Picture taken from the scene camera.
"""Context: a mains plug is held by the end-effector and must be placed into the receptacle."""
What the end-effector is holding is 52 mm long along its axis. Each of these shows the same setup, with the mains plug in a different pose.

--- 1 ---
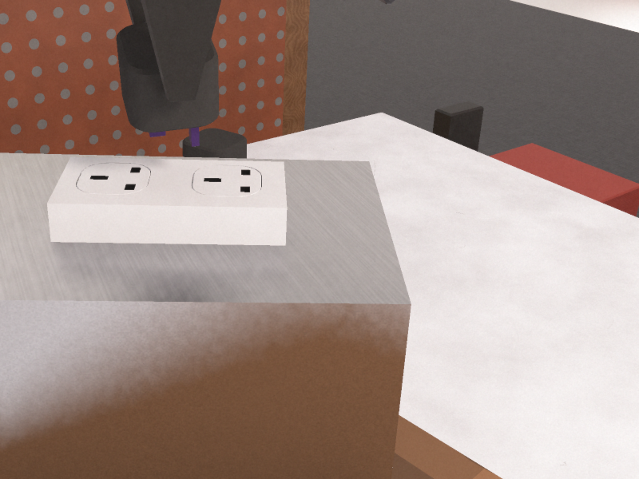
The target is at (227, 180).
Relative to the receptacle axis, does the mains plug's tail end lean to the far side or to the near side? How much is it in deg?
16° to the near side
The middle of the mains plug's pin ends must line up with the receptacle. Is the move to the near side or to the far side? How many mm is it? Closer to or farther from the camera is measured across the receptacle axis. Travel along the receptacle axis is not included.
10.6 mm to the near side
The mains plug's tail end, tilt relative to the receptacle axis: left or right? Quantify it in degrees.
1° left
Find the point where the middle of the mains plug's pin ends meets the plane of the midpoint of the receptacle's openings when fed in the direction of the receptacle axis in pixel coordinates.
(173, 172)
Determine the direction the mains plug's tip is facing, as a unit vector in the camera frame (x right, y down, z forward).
[-0.07, 0.73, 0.68]

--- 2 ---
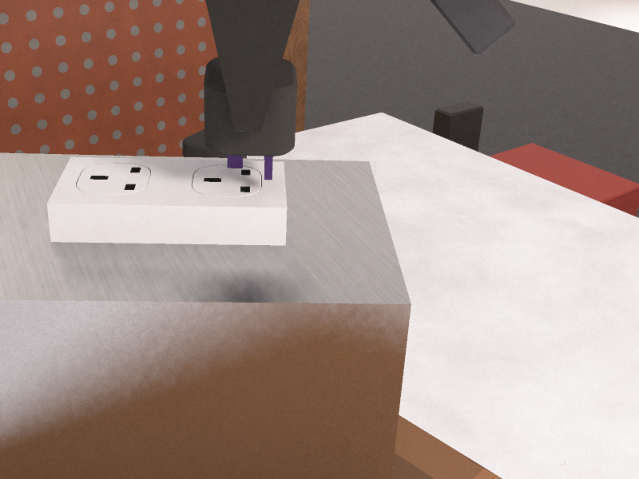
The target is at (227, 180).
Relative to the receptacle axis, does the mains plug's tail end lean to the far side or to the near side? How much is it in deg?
4° to the near side
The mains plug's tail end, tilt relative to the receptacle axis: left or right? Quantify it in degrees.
0°
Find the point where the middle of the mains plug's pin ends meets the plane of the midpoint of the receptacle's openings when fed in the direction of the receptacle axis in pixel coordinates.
(249, 180)
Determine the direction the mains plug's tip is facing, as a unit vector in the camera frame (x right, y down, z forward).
[-0.06, 0.85, 0.52]

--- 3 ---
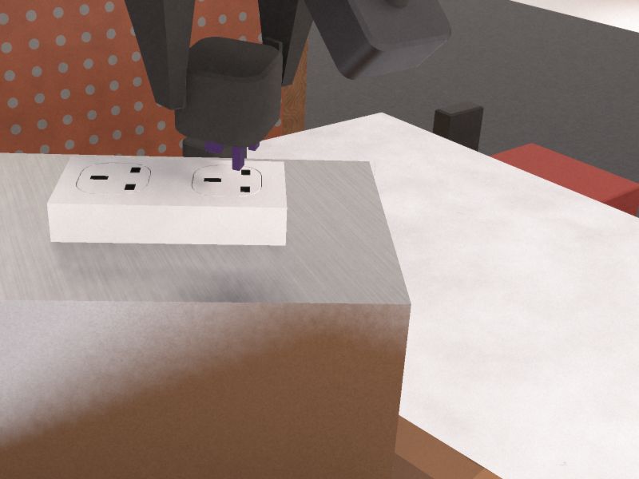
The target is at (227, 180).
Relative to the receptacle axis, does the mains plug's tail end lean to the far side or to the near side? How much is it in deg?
7° to the near side
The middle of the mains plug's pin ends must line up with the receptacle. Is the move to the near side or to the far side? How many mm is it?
9.2 mm to the far side
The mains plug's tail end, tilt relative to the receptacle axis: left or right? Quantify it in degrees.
0°
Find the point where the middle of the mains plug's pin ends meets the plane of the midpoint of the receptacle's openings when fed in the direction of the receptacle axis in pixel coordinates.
(228, 187)
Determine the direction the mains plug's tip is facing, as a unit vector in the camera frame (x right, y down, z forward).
[-0.06, 0.83, 0.56]

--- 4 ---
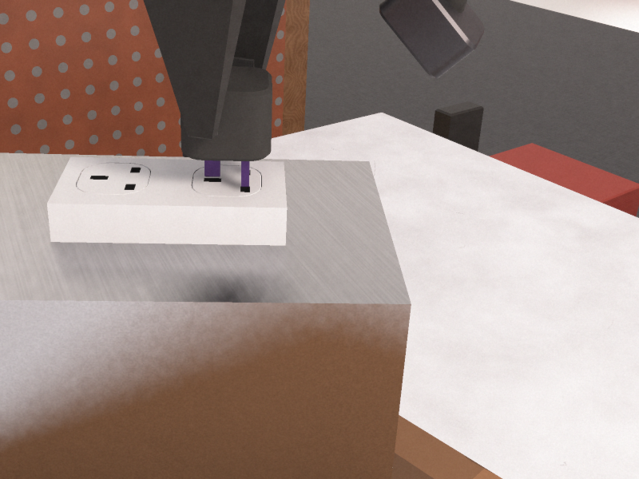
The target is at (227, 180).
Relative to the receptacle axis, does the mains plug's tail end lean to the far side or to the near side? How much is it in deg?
0°
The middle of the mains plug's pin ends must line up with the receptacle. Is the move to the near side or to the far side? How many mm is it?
0.0 mm
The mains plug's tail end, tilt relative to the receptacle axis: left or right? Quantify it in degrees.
0°
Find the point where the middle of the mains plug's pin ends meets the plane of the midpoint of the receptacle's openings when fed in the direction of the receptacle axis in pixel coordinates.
(227, 180)
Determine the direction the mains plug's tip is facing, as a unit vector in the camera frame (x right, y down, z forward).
[-0.05, 0.89, 0.45]

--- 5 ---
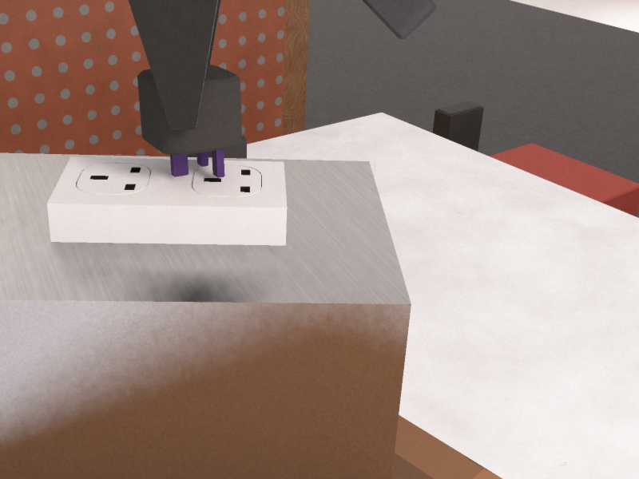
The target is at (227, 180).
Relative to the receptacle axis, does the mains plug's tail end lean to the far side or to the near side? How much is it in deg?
6° to the far side
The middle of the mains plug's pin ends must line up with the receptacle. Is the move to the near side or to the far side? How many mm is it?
5.7 mm to the near side
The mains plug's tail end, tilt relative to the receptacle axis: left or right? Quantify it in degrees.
2° left
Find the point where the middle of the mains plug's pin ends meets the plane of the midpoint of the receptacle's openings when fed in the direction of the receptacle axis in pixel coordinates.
(193, 175)
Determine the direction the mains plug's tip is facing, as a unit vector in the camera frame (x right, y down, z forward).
[0.00, 0.93, 0.37]

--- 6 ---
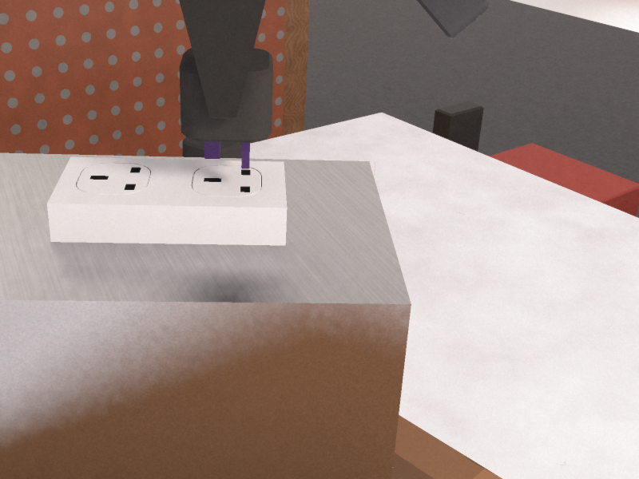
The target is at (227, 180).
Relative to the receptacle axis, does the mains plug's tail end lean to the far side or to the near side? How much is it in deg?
0°
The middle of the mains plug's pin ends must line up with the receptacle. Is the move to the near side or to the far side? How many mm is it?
0.0 mm
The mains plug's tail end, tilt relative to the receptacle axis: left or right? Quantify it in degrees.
0°
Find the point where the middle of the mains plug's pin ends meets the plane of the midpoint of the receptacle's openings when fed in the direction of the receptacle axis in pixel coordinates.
(227, 180)
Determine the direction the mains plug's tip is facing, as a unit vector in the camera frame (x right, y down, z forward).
[-0.05, 0.89, 0.46]

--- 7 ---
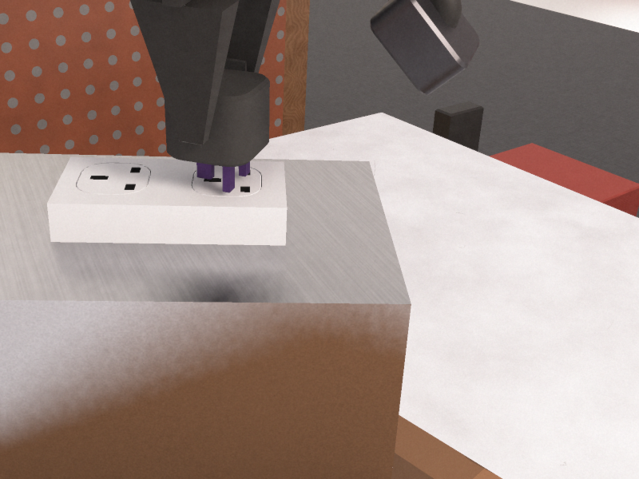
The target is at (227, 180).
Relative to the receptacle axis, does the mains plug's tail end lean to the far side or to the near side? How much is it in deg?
0°
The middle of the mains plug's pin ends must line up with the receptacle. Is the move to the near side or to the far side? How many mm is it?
4.7 mm to the far side
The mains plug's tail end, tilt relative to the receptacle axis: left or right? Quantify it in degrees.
1° left
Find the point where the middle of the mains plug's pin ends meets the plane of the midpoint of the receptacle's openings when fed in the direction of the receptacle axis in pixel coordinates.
(219, 183)
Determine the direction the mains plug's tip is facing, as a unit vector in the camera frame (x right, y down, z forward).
[-0.04, 0.89, 0.45]

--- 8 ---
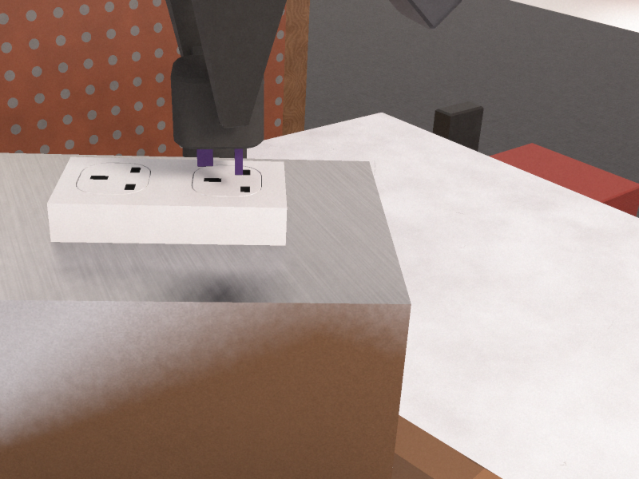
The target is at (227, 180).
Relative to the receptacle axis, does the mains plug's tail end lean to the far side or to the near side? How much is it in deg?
1° to the far side
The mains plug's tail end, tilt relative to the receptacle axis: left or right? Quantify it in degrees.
1° left
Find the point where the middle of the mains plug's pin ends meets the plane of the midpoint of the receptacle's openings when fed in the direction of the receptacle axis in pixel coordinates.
(220, 180)
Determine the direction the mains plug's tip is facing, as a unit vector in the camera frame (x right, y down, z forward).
[-0.03, 0.89, 0.45]
